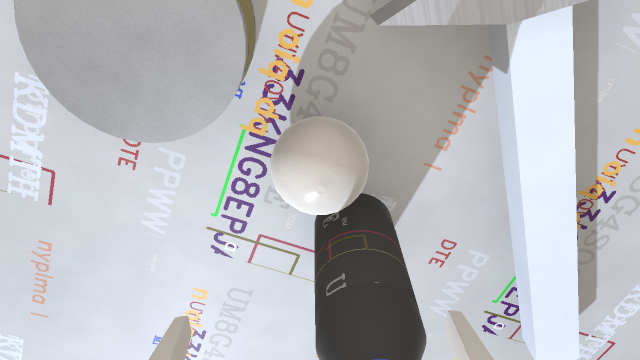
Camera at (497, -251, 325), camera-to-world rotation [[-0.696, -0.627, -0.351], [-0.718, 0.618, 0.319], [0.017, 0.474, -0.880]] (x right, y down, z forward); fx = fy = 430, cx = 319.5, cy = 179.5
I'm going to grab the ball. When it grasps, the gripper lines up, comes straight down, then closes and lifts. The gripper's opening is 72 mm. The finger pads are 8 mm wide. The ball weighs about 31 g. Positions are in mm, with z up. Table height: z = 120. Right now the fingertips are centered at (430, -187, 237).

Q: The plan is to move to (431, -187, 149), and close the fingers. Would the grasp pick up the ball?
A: Yes

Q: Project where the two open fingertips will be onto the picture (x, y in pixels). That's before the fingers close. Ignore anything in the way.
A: (235, 175) and (391, 172)

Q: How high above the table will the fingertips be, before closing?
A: 29 mm

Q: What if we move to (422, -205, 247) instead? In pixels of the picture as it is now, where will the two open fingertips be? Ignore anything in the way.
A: (247, 333) and (530, 327)
